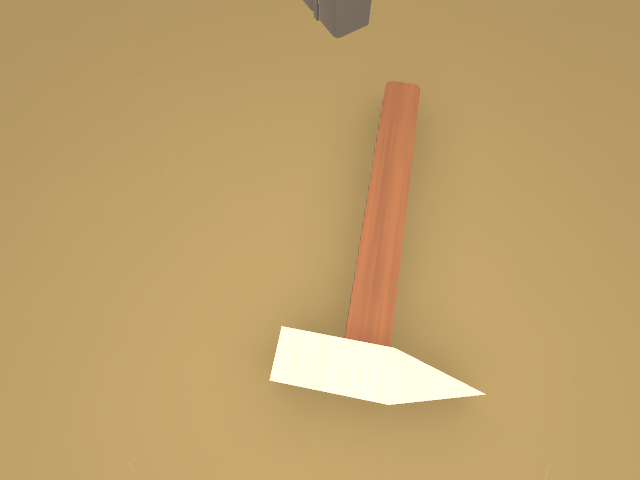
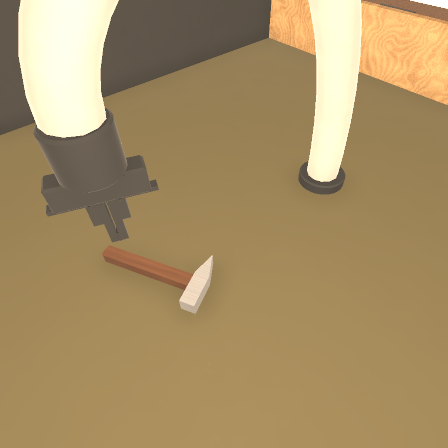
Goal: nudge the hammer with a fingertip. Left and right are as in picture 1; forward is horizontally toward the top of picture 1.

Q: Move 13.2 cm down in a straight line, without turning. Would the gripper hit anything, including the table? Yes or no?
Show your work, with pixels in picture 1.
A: Path of the gripper's tip: (332, 11) to (329, 212)
Height above the table: 12.1 cm to -1.0 cm
After 12.1 cm, a finger hits the table at (337, 201).
Answer: Yes
